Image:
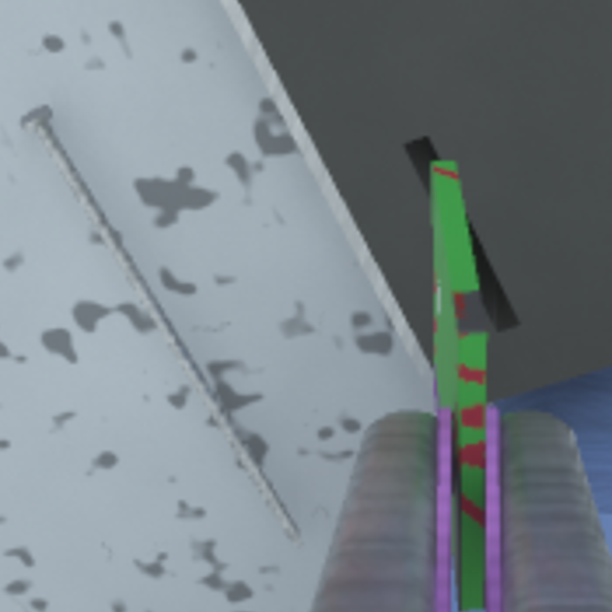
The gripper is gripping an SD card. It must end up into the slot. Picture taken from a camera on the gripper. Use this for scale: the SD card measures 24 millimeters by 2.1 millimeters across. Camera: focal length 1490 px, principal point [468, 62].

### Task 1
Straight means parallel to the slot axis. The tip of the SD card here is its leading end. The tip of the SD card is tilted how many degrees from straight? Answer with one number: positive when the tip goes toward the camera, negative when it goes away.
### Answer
-9°

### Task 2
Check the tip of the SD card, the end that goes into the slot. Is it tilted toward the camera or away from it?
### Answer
Away from it

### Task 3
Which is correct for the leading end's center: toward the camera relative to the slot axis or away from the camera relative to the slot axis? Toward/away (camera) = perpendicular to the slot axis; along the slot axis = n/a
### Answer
toward

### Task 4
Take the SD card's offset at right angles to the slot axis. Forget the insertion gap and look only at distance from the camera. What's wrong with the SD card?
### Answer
Too close to the camera.

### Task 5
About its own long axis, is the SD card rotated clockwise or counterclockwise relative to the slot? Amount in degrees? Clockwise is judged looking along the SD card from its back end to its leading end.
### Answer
23° clockwise

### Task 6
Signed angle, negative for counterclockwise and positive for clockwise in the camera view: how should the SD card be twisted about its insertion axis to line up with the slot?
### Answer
-23°

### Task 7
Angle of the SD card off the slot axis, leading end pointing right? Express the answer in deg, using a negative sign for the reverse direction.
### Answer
-7

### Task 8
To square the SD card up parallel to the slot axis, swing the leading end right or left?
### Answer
right

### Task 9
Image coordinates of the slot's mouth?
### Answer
[463, 237]

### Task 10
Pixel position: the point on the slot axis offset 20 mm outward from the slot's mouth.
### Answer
[452, 359]

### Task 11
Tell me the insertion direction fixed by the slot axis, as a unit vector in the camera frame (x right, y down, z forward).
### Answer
[0.05, -0.45, 0.89]

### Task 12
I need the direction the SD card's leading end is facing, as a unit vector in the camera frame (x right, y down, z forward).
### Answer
[-0.08, -0.32, 0.94]

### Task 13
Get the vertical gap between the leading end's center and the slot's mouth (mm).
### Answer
12.7

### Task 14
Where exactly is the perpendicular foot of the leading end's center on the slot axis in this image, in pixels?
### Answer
[457, 311]

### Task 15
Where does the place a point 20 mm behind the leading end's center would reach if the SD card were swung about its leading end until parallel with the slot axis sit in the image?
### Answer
[429, 420]

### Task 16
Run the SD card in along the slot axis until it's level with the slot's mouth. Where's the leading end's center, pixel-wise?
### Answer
[451, 206]
